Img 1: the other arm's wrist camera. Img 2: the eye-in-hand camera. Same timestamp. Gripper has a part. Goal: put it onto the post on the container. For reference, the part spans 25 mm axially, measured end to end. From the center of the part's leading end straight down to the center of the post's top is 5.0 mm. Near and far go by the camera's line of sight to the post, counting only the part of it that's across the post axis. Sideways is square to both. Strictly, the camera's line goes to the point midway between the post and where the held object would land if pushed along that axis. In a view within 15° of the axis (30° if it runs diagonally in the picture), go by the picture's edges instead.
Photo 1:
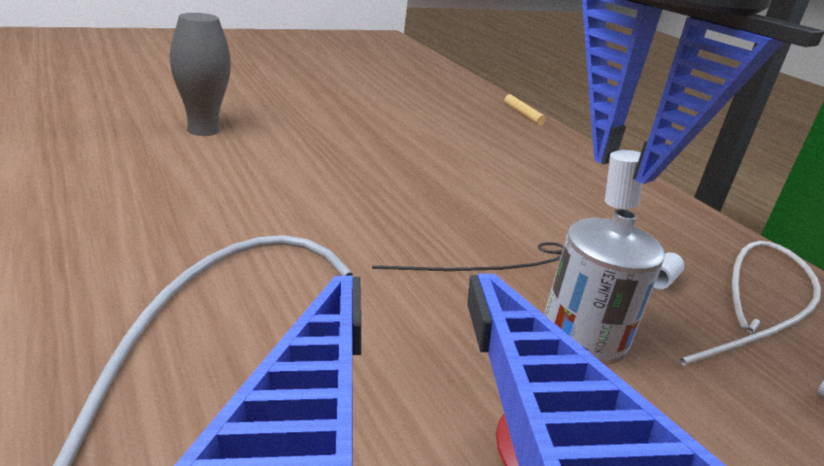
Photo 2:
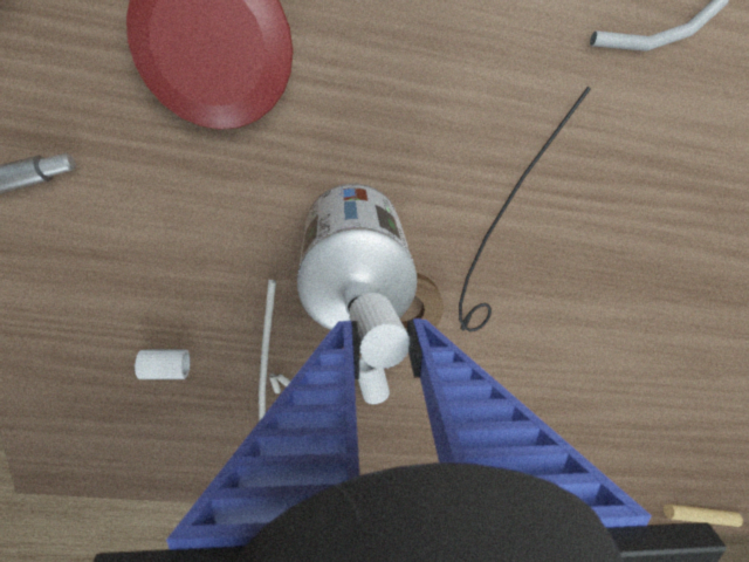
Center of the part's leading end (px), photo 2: (370, 313)
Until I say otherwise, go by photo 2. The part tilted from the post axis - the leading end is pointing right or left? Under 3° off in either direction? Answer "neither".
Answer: Left
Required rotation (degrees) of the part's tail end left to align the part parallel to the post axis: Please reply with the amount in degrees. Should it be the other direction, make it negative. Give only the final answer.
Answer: 8
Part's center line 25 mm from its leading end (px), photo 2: (385, 346)
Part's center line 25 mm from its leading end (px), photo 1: (628, 156)
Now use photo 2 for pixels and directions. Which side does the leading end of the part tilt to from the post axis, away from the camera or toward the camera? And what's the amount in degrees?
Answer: Away, 5°
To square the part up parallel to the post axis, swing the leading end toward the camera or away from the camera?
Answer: Toward
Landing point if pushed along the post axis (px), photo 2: (369, 306)
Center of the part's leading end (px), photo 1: (621, 202)
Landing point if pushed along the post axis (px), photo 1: (619, 210)
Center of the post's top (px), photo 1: (625, 213)
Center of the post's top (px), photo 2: (359, 306)
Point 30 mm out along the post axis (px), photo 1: (643, 160)
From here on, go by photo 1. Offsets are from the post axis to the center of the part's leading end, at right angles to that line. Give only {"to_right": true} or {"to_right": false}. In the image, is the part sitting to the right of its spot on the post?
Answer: {"to_right": false}
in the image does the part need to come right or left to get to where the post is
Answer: right
